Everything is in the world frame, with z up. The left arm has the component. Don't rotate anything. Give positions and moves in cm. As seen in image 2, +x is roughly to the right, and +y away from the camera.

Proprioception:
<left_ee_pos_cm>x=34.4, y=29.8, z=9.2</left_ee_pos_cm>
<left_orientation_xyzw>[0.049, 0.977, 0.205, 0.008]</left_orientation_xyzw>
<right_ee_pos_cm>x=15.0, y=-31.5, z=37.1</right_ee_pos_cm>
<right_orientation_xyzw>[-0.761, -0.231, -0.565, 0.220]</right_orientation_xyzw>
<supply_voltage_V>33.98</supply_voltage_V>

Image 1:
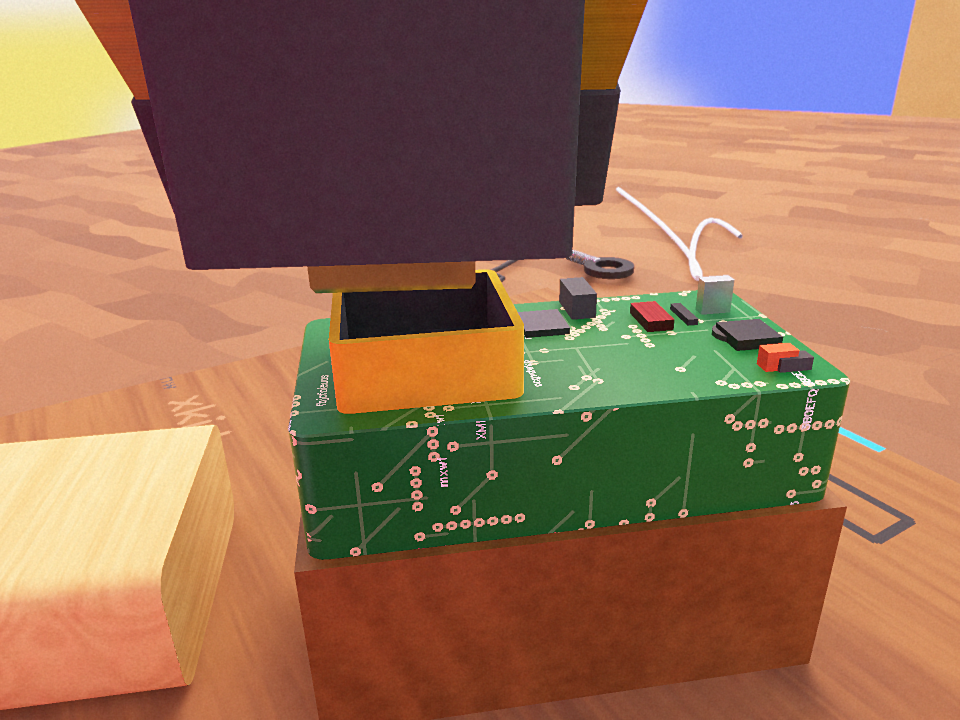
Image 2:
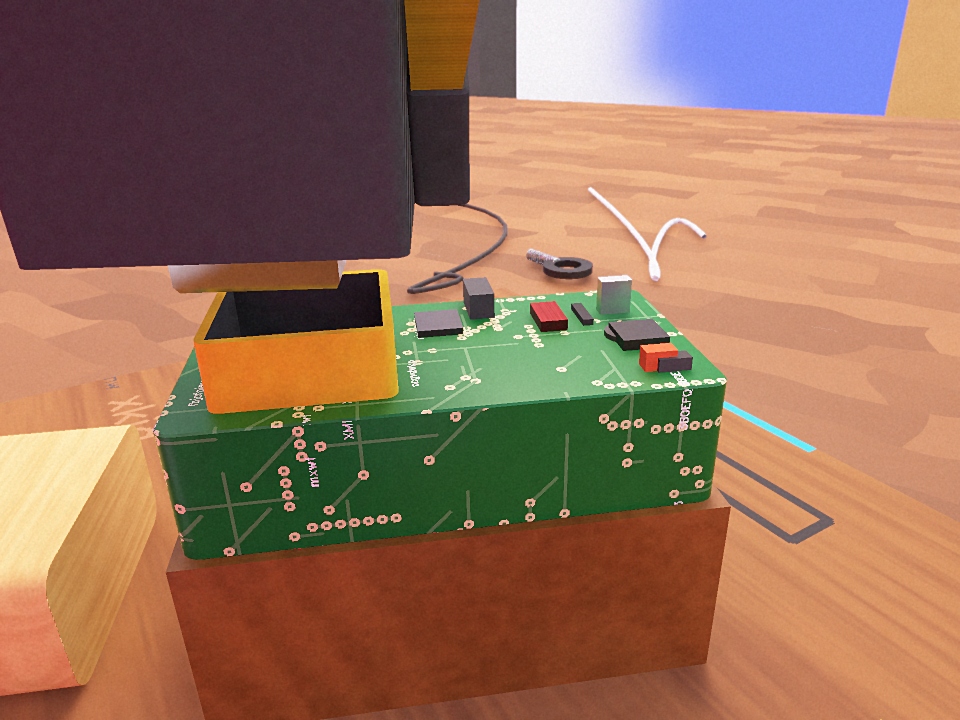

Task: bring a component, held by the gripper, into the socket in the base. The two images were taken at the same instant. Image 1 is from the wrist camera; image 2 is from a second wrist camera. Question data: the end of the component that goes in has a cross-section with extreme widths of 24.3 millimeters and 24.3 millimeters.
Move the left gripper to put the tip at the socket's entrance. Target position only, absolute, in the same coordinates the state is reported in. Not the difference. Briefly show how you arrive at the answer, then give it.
Now at x=34.4, y=29.8, z=9.2
Move by x=0.3, y=-0.1, z=-0.7
x: 34.4 + 0.3 = 34.7
y: 29.8 - 0.1 = 29.7
z: 9.2 - 0.7 = 8.5
Answer: x=34.7, y=29.7, z=8.5
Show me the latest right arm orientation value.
[-0.761, -0.231, -0.565, 0.220]
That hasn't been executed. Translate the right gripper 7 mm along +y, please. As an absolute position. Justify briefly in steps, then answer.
Now at x=15.0, y=-31.5, z=37.1
Move by x=0.0, y=0.7, z=0.0
x: 15.0 + 0.0 = 15.0
y: -31.5 + 0.7 = -30.8
z: 37.1 + 0.0 = 37.1
Answer: x=15.0, y=-30.8, z=37.1
